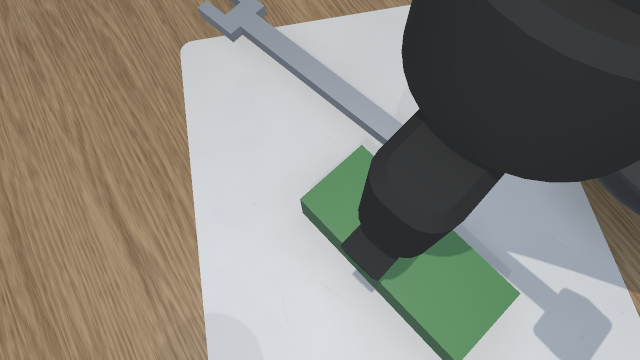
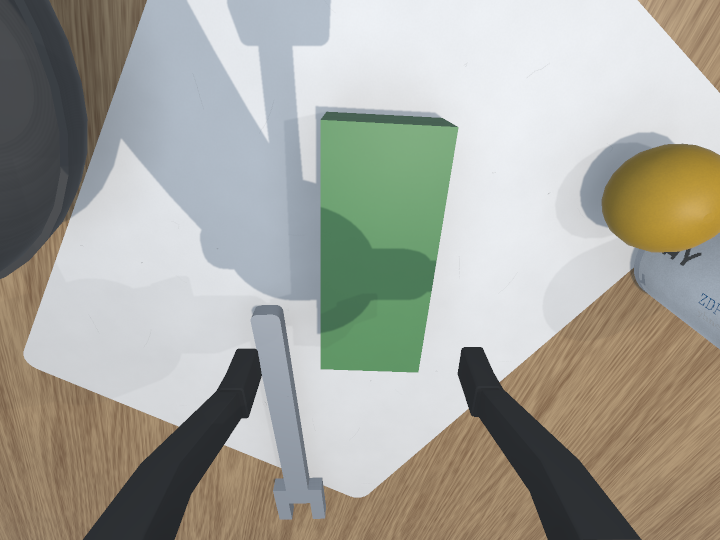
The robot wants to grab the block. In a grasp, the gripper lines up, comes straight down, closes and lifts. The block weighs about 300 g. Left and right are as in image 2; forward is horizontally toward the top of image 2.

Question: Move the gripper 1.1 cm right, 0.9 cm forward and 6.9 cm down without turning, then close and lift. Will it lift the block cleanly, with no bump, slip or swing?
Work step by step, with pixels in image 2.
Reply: Open fingertips: [307, 263] and [450, 262]
Their height above the table: 3.1 cm
Way in: clear.
The fingers overlap it by 0.6 cm from their tips.
Width at the pads: 6.1 cm
Once gripped, the pads press on it head-on.
Weight: about 300 g
Center of mass: [376, 253], 0.0 cm horizontally from the middle of where it's gripped
The pads can hold that.
Answer: Yes
